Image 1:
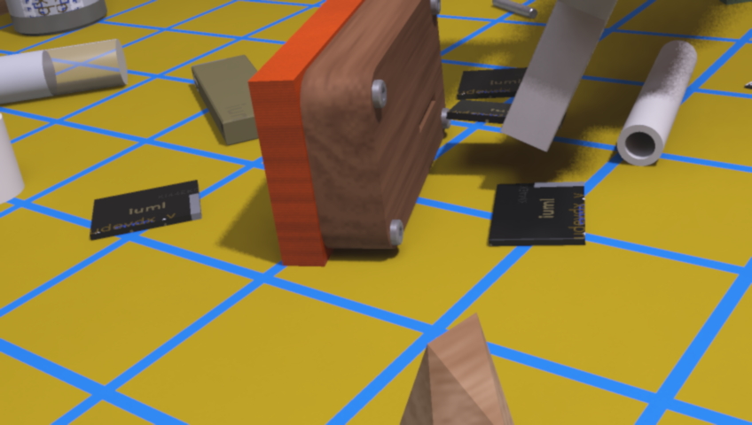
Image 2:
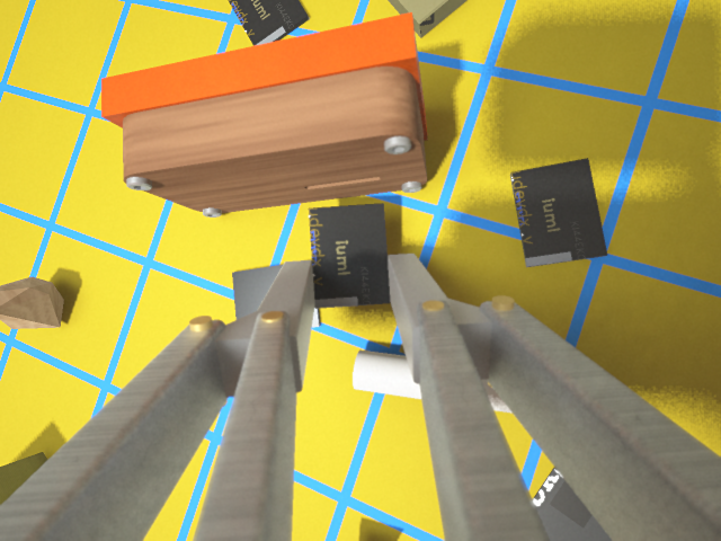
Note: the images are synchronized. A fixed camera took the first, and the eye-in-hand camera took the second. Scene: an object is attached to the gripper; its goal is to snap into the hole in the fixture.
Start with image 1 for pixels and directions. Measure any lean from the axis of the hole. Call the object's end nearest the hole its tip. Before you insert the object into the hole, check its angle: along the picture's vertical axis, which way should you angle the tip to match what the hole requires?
Down
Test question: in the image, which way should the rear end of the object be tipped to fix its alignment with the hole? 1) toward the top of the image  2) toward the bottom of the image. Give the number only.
1
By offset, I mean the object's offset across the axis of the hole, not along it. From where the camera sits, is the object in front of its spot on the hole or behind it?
behind
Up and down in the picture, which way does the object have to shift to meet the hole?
Down
